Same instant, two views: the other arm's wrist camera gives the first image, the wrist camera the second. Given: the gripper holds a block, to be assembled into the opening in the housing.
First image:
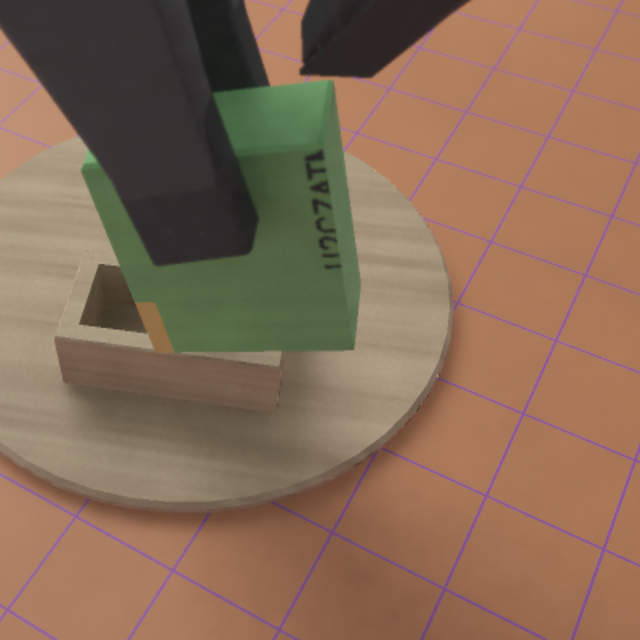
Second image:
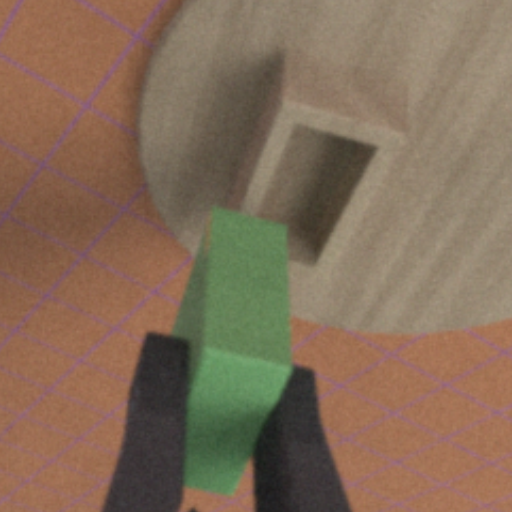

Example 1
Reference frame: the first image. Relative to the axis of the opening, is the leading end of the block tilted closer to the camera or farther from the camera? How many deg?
3 deg closer
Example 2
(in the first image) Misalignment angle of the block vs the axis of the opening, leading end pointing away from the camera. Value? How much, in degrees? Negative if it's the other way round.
-3
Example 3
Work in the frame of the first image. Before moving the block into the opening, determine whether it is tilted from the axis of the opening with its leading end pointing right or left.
Right
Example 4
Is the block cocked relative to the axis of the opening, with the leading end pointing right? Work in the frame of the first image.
Yes
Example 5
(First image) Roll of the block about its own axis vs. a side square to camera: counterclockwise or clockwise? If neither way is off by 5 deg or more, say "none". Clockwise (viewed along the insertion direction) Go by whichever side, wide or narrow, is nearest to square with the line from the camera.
Clockwise
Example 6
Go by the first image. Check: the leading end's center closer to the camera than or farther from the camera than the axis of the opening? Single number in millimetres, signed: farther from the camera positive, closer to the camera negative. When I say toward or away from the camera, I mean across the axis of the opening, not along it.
-12.2
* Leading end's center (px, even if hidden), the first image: (257, 321)
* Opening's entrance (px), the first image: (177, 304)
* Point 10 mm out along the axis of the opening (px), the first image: (175, 265)
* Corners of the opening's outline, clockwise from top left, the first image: (98, 263), (273, 284), (262, 349), (78, 324)
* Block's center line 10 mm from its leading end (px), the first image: (246, 276)
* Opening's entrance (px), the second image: (305, 201)
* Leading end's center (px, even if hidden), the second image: (224, 282)
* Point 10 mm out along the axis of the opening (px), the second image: (302, 242)
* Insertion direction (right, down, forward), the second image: [0.11, -0.83, 0.55]
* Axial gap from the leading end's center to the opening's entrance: 10.3 mm
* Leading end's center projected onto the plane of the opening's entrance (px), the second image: (230, 241)
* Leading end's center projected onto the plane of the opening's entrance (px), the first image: (254, 360)
